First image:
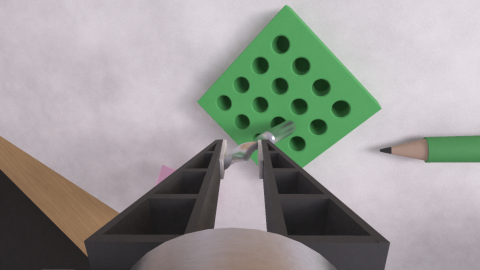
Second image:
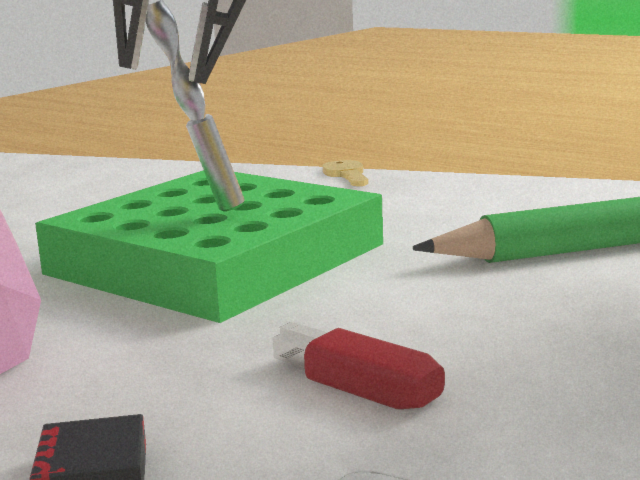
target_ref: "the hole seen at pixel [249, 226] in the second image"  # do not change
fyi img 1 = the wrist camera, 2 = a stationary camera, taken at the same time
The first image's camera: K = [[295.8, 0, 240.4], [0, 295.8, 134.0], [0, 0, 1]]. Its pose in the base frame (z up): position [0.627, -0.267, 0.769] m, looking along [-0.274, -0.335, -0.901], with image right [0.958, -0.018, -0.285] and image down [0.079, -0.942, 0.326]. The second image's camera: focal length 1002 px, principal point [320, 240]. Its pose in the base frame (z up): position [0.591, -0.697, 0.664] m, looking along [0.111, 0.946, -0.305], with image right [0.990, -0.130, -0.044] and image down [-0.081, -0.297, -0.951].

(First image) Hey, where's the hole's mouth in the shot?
[296, 144]
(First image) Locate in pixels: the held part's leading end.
[290, 126]
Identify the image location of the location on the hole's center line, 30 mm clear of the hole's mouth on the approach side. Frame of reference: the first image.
[291, 160]
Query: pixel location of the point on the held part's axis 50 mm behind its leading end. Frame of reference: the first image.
[255, 146]
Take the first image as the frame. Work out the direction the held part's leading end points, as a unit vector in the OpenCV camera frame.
[0.55, -0.26, 0.80]
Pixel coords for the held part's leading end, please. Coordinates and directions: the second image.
[232, 206]
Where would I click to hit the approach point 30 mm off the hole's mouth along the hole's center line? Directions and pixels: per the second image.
[244, 145]
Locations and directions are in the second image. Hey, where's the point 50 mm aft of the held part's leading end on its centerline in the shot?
[183, 80]
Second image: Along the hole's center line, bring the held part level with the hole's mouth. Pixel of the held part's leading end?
[233, 216]
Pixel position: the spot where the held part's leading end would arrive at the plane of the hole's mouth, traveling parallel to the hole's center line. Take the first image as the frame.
[290, 125]
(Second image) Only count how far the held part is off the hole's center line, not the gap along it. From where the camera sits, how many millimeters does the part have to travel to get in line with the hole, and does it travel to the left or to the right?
5.7 mm, to the right
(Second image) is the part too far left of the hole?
yes
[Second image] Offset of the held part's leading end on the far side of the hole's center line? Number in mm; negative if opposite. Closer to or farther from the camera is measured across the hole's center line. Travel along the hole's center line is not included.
14.6
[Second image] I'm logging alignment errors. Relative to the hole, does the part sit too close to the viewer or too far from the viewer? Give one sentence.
It sits too far from the viewer.
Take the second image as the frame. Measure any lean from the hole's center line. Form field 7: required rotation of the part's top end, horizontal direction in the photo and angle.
Right, 16.6°
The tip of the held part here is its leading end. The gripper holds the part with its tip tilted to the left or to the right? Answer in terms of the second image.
The tip is tilted to the right.
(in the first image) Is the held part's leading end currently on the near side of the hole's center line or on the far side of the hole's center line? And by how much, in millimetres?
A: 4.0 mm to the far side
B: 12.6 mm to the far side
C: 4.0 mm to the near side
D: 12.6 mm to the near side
D
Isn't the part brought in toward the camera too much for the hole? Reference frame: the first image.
Yes
